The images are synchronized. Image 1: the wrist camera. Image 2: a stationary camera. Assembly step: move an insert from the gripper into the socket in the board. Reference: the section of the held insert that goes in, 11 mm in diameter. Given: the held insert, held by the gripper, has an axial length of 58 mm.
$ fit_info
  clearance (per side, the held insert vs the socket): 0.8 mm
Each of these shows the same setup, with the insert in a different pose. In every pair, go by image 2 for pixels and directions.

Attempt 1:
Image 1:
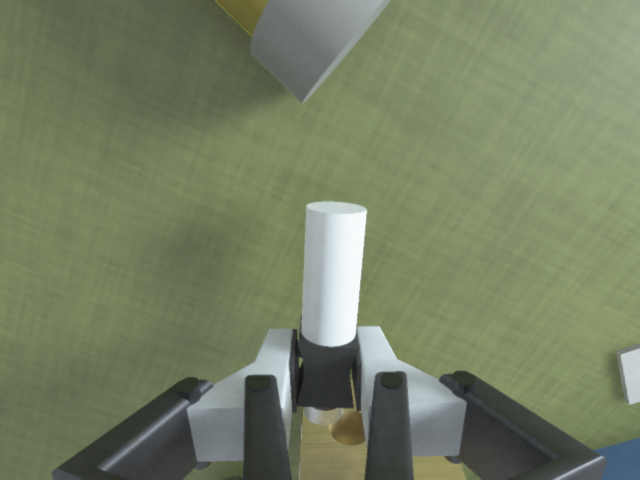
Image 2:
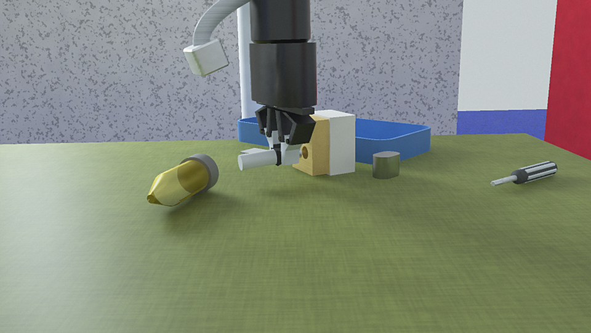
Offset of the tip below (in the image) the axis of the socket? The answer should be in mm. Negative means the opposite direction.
-1.0
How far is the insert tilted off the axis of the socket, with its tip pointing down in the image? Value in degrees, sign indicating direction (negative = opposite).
-2
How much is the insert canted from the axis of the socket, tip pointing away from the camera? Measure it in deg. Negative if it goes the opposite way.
-5
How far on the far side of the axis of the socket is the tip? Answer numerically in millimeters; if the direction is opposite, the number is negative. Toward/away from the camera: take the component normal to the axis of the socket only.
-8.4
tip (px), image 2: (299, 152)
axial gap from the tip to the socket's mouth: 9.7 mm

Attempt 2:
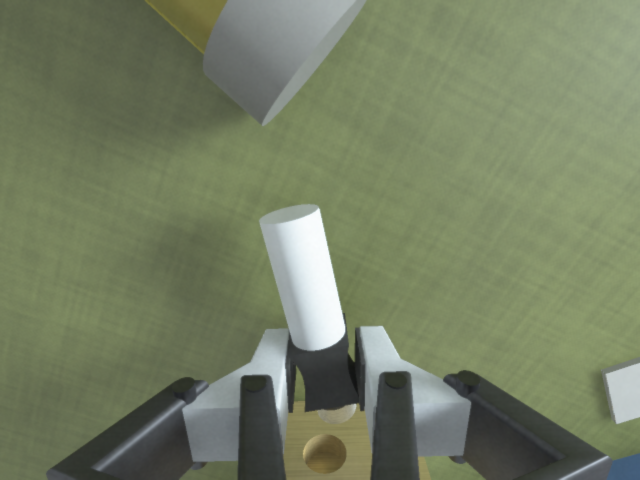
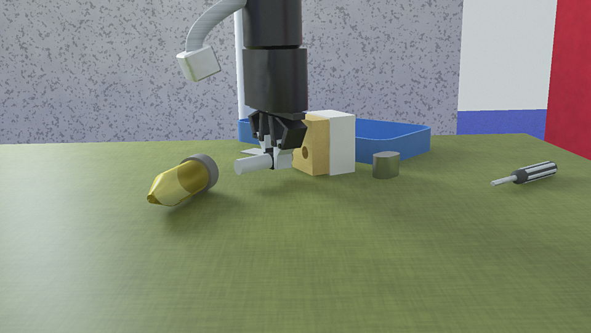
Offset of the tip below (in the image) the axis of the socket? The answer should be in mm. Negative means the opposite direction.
1.5
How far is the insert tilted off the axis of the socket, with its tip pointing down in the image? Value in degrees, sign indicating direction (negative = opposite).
-4
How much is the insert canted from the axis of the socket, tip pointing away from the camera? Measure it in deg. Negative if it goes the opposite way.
9
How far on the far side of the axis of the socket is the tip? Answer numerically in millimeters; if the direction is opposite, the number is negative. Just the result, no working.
4.4
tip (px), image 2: (290, 156)
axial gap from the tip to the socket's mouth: 13.8 mm

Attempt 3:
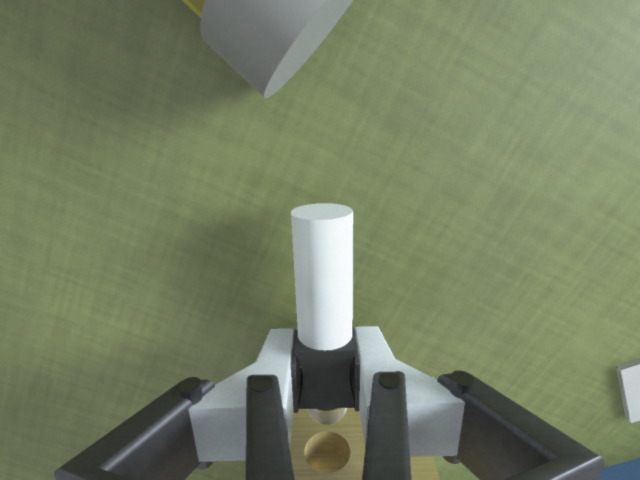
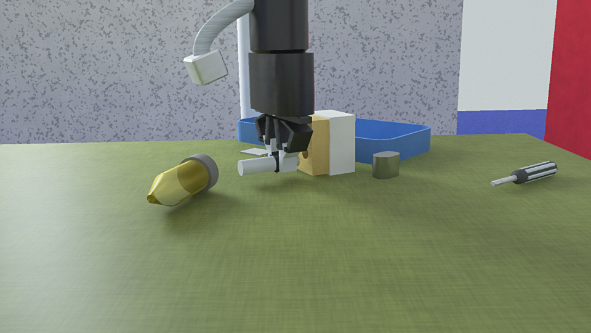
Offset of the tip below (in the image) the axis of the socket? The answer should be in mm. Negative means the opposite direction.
6.2
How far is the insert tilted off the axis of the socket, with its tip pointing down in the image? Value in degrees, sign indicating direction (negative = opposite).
0
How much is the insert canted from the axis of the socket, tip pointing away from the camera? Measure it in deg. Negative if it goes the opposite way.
0
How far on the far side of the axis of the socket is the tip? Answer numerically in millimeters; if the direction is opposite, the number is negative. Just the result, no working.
1.8
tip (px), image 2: (297, 160)
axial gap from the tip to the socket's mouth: 8.2 mm

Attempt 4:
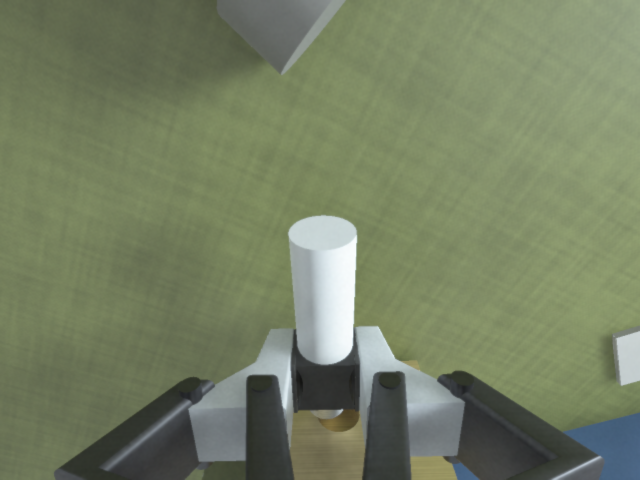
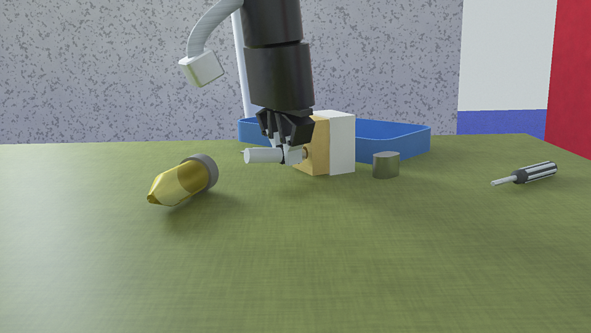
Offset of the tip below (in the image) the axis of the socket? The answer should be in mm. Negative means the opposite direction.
1.8
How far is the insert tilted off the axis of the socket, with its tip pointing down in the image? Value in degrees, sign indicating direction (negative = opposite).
6
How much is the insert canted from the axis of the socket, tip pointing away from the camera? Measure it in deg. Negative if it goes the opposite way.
1
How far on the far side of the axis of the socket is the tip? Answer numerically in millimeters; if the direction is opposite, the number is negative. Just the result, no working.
-3.1
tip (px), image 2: (303, 154)
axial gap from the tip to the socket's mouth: 3.2 mm

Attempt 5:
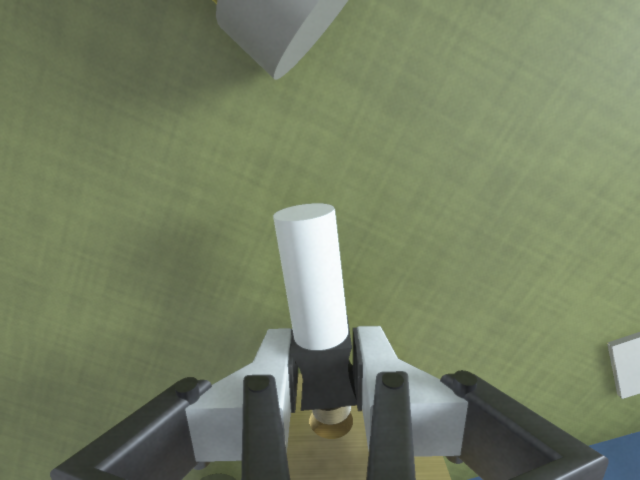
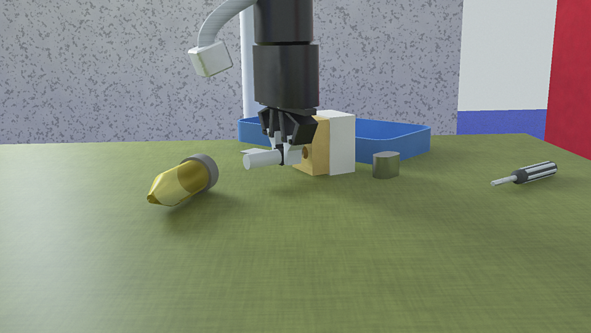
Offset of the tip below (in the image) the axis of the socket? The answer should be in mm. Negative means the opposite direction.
-0.3
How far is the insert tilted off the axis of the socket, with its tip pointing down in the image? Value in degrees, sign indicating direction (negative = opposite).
-2
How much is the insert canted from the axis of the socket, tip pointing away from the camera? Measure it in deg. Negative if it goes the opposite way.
5
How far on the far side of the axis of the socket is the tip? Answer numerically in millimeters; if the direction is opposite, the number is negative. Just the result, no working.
0.1
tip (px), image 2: (300, 152)
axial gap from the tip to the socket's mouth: 4.4 mm
